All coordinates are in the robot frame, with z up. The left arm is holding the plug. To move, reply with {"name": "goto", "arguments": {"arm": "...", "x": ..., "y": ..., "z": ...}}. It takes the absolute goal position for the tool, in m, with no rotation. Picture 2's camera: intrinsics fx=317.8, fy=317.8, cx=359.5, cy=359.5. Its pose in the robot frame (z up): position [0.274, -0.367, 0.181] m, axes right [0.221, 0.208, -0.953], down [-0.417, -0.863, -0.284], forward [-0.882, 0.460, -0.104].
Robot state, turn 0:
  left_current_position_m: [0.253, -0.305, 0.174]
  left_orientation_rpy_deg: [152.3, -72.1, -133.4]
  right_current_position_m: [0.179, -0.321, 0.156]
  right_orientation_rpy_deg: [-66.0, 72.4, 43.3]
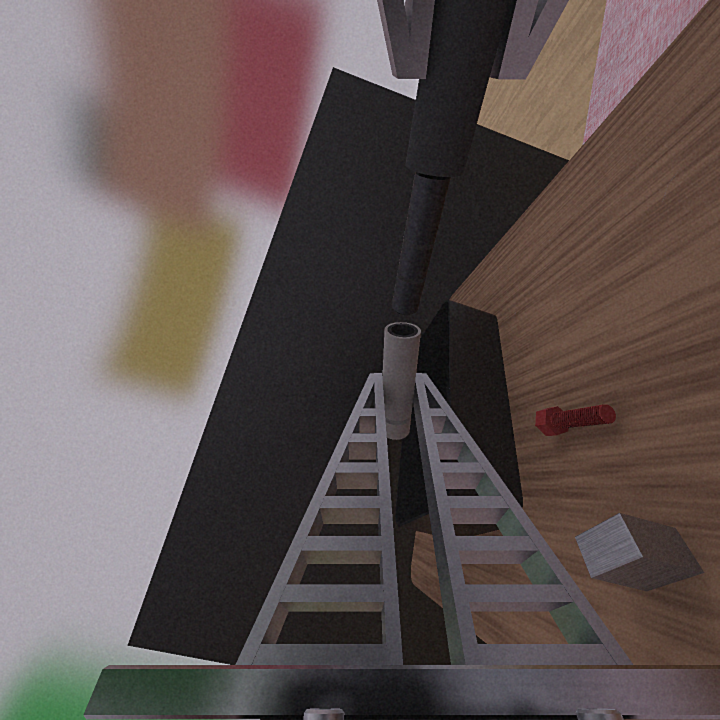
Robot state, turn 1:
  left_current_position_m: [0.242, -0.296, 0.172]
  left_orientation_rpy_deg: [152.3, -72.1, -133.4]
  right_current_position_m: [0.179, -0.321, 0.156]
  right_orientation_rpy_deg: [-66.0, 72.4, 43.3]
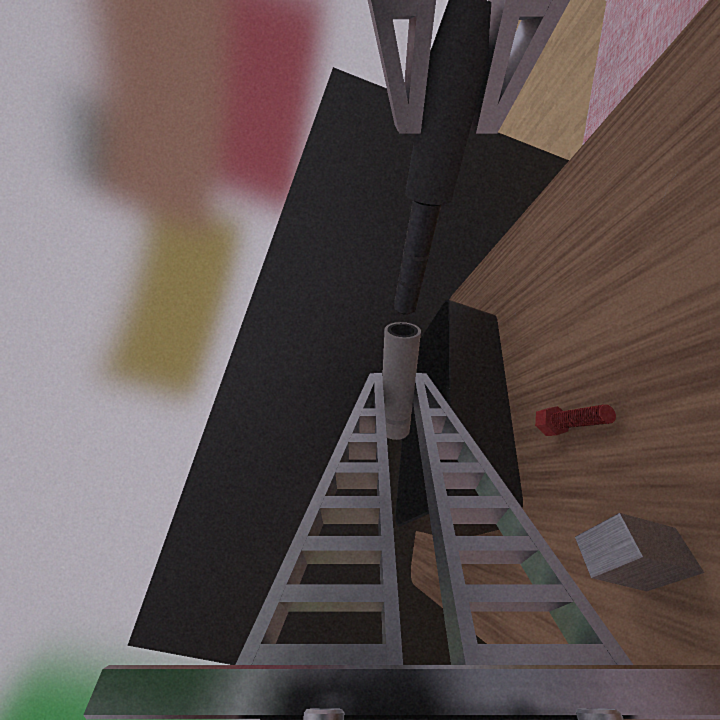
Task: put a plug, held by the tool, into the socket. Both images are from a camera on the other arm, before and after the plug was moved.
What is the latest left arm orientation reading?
[152.3, -72.1, -133.4]
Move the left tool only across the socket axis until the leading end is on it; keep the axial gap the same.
{"name": "goto", "arguments": {"arm": "left", "x": 0.242, "y": -0.296, "z": 0.172}}
